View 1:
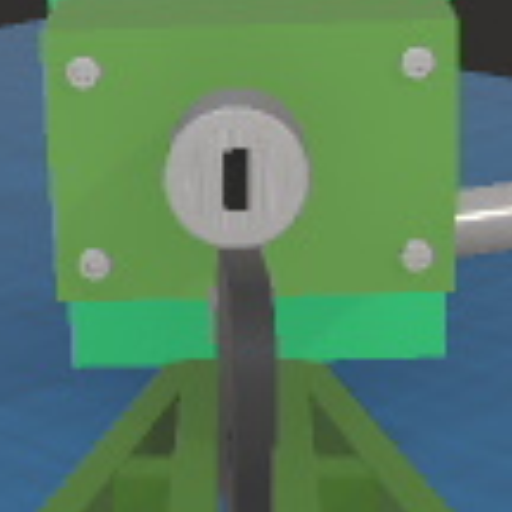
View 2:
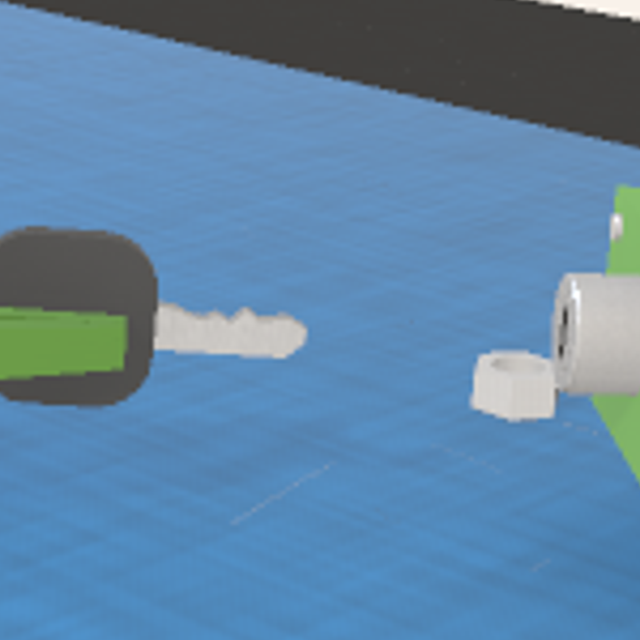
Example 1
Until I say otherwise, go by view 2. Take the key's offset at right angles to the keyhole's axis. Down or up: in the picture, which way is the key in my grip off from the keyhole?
down
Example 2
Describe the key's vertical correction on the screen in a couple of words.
Move it up
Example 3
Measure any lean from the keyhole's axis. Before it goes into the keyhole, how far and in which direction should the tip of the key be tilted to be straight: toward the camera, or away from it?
5° toward the camera
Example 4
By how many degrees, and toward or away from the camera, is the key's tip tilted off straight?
5 degrees, away from the camera.
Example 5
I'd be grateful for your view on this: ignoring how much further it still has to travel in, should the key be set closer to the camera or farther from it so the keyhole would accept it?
closer
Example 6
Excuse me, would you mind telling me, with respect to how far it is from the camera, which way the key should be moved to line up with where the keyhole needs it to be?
Nearer the camera
